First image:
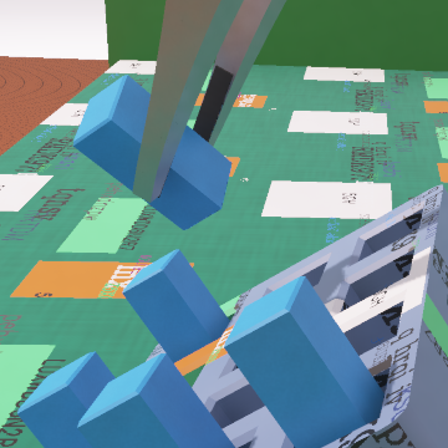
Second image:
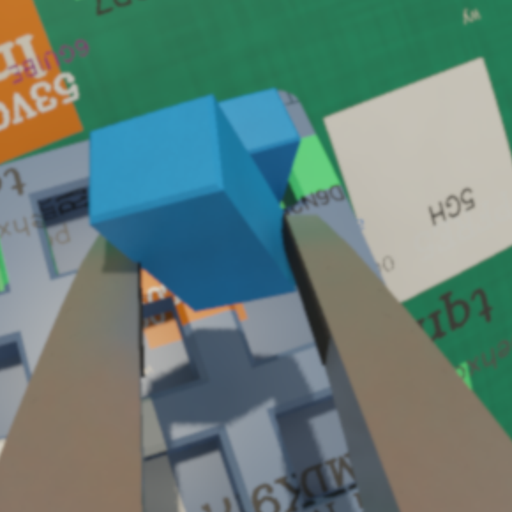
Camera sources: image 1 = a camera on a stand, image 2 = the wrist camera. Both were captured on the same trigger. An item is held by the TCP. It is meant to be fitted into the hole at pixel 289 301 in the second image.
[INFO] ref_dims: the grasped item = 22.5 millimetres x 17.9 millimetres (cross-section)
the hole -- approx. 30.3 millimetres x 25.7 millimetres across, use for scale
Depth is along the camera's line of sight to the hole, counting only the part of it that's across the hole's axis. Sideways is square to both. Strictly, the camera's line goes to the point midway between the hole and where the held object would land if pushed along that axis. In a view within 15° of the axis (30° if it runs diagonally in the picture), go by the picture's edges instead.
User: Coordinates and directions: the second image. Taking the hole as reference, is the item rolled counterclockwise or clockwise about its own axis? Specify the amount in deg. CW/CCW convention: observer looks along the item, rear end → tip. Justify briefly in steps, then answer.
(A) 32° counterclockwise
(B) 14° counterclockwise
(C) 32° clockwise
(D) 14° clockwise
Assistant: Across its tip, its midline runs from (197, 274) to (288, 254)
Matched to the hole, that would run from (199, 285) to (285, 244)
So it's rolled about 14° clockwise
=> D
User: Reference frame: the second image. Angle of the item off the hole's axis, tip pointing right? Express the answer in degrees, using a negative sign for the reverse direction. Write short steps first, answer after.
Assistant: Tip at (242, 265)
30 mm back along its center line: (190, 204)
If it were straight, that would be at (259, 202)
The difference has a component of 63.0 px left
At about 5.62 px/mm, that's 63.0 / 5.62 = 11.2 mm
Its rear end leans asin(11.2 / 30) = 22° that way, so its tip points right
=> 22
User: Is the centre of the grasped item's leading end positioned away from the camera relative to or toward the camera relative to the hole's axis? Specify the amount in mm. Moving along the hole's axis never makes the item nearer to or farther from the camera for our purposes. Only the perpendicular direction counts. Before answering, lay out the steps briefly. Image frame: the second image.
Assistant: The second image: tip at (242, 265), hole at (289, 301)
The first image: tip at (209, 197), hole at (291, 285)
Let g be the gap along the axis, d the offset away from the second image's camera, and s the offset to the right in the second image
s ≈ -14.4 mm
In the second image it looks 2.0 mm out along the axis: 0.36 g + 0.93 d + 0.1 s = 2.0
In the first image it looks 40.3 mm out along the axis: 0.98 g + 0.19 d + 0.1 s = 40.3
Solving: g = 45.3 mm, d = -13.8 mm
=> toward, 13.8 mm
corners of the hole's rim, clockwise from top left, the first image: (270, 287), (326, 255), (314, 284), (254, 317)
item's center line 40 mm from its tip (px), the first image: (117, 123)
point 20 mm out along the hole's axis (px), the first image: (261, 241)
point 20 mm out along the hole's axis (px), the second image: (303, 276)
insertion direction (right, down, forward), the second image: [0.03, 0.42, 0.91]
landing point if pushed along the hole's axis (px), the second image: (224, 324)
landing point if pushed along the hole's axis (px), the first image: (283, 305)
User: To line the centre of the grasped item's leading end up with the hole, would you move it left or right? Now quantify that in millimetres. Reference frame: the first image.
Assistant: right, 6.3 mm
